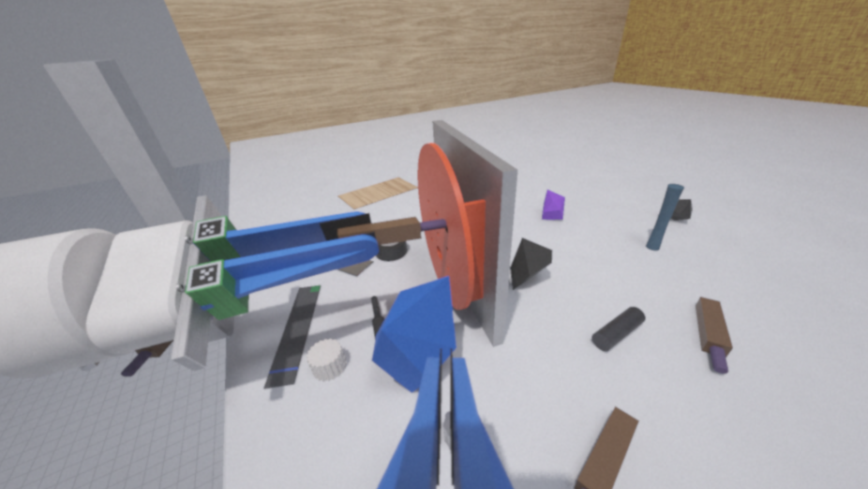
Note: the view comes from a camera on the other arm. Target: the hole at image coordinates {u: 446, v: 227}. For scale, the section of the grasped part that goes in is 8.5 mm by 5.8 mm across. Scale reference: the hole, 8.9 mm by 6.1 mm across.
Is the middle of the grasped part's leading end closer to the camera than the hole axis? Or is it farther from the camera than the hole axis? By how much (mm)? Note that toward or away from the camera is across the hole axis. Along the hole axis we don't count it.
Unclear from this view: probably between 10.0 mm closer and 2.0 mm farther. A closer look or another angle would help.

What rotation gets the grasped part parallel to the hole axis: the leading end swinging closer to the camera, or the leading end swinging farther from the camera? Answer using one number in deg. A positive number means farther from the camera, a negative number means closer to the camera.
0

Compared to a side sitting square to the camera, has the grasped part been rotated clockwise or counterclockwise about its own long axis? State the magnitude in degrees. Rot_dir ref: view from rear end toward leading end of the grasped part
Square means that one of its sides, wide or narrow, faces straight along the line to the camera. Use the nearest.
Hard to tell from this view: somewhere between 40° clockwise and 2° clockwise. A closer look or another angle would help.

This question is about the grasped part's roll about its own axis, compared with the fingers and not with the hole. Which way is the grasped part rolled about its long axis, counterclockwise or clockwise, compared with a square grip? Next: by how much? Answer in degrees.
Unclear from this view: somewhere between 3° counterclockwise and 42° counterclockwise. A closer look or another angle would help.

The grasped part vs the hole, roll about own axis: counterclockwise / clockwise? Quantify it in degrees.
Unclear from this view: probably between 4° counterclockwise and 42° counterclockwise. A closer look or another angle would help.
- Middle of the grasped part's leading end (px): (445, 223)
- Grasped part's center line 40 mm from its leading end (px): (388, 231)
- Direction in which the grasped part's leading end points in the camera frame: [0.95, -0.16, 0.25]
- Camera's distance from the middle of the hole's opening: 23.2 cm
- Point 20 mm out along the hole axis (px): (419, 233)
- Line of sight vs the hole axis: 76°
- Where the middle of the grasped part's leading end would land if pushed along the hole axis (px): (447, 222)
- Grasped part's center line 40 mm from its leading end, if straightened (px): (389, 234)
